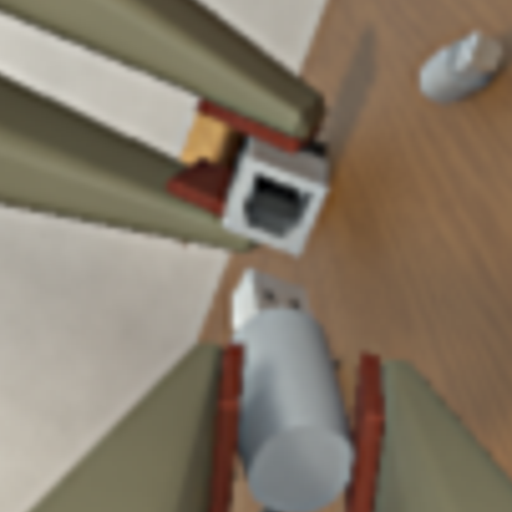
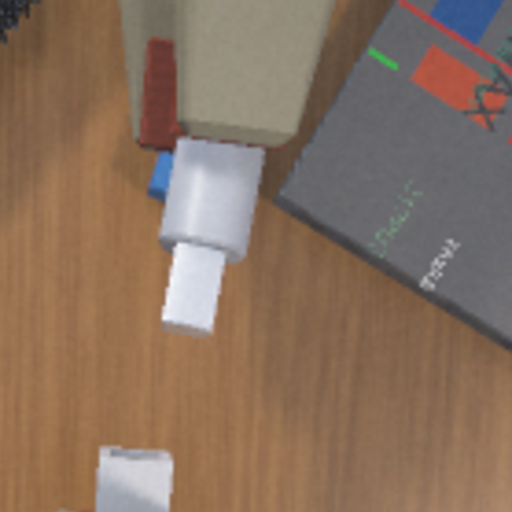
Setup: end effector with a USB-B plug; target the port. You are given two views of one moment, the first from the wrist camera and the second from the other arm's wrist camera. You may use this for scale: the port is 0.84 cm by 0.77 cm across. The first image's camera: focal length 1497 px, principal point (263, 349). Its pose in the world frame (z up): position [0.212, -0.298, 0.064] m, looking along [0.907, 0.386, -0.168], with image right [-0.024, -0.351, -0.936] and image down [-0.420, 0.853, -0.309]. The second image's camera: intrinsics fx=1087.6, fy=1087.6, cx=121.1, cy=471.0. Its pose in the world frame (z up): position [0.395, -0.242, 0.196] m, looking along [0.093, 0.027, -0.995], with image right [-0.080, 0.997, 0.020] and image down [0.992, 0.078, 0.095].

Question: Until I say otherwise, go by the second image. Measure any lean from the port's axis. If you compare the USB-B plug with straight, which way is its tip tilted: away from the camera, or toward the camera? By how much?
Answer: Toward the camera, 12 degrees
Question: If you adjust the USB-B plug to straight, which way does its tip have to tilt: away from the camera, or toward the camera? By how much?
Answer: Away from the camera, 12 degrees
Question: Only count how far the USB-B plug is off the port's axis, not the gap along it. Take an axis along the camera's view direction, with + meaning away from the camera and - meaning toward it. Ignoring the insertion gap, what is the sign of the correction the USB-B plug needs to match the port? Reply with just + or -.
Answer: -
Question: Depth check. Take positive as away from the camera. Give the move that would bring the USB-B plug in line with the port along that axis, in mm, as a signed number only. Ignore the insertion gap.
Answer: -1.7
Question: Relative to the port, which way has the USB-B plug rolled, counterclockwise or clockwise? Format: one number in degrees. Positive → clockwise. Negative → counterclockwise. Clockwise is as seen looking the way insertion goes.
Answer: 5
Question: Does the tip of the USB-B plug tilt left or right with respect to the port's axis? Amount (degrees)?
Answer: 6° left
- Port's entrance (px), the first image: (274, 208)
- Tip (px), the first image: (264, 299)
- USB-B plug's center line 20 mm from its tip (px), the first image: (283, 389)
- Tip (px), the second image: (186, 330)
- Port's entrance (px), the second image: (135, 454)
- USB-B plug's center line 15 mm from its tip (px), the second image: (204, 232)
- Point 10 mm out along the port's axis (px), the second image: (141, 387)
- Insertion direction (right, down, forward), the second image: [-0.08, 0.99, 0.15]
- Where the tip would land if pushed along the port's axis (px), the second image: (175, 456)
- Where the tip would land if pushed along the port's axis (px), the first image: (268, 249)
